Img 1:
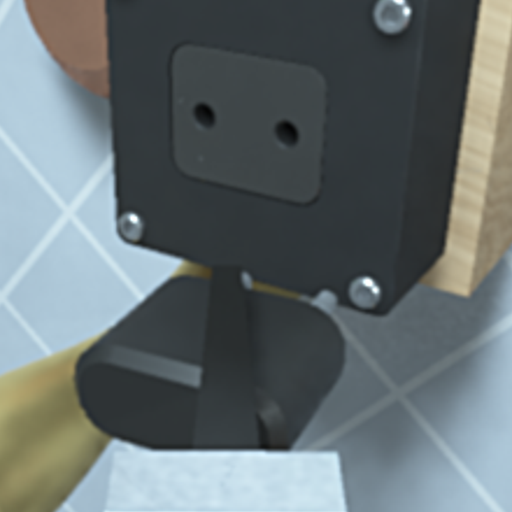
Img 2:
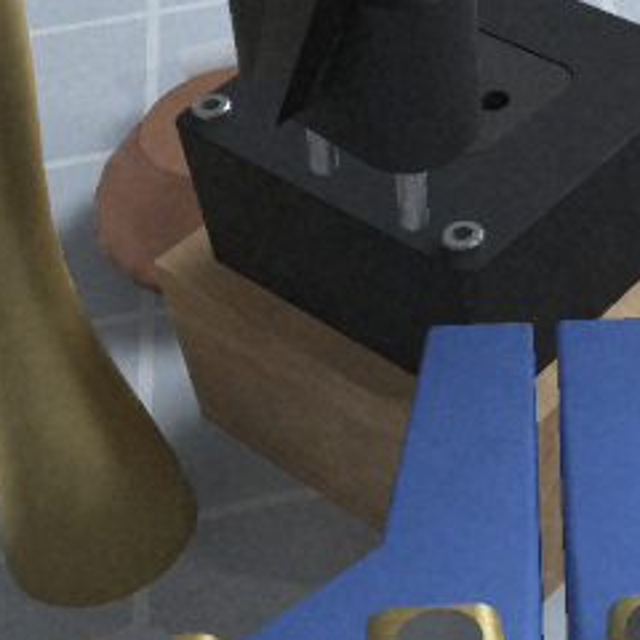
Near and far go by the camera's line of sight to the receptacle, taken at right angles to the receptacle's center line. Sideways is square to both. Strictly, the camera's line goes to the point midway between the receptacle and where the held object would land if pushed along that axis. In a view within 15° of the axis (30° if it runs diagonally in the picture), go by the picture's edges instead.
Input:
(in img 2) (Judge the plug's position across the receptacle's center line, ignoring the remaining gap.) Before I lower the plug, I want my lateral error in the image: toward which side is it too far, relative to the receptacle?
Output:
The left.
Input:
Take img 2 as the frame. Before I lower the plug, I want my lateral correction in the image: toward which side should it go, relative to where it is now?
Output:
The right.
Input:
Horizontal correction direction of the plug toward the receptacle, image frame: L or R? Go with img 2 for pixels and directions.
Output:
R
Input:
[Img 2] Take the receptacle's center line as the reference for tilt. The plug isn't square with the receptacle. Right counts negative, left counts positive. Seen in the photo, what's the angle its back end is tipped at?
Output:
-5°
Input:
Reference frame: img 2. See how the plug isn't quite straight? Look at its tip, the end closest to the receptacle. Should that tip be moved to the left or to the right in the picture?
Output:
Right
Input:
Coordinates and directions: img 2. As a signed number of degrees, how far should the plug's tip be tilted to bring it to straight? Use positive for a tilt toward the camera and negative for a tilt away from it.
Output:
+4°
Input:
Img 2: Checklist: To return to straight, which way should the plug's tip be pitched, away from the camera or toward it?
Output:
The tip should be pitched 4° toward the camera.
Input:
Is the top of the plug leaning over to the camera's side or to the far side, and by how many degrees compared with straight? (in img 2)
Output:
To the camera's side, 4 degrees.
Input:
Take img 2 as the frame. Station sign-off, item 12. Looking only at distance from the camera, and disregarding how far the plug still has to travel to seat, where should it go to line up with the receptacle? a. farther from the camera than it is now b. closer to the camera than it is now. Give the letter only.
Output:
a
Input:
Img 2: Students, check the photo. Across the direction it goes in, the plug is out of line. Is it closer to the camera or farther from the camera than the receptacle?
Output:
Closer
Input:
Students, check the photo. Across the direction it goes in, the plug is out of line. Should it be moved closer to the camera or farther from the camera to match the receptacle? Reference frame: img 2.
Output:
Farther
